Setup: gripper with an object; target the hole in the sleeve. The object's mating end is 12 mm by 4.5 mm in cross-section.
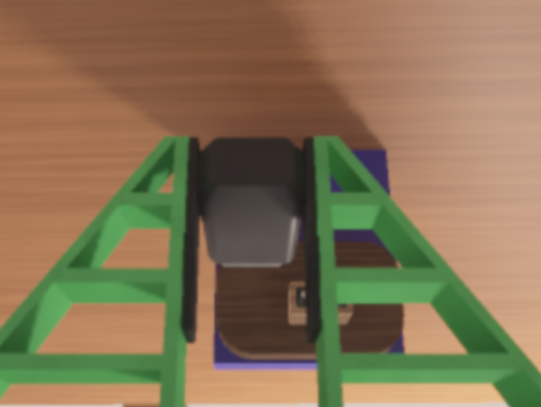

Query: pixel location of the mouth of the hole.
[321, 297]
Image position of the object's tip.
[251, 254]
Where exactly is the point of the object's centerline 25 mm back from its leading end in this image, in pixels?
[251, 217]
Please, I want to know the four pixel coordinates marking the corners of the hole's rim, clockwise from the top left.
[295, 286], [345, 286], [347, 307], [296, 307]
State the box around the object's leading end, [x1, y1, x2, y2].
[221, 243, 281, 266]
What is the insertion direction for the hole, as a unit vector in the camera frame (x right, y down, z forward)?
[0.01, 0.51, 0.86]
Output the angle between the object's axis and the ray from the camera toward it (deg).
15
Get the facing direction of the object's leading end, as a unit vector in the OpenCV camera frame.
[0.00, 0.51, 0.86]
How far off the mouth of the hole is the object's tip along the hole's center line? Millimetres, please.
Hard to tell from nearly end-on: about 26 to 48 mm. A side view would help.
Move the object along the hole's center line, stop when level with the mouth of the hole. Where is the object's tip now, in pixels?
[252, 298]
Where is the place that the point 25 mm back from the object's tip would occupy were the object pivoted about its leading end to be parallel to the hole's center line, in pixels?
[250, 217]
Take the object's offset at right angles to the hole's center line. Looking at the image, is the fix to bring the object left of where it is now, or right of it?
The fix is to bring it right.
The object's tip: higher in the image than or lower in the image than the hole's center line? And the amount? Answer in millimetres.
0.2 mm lower
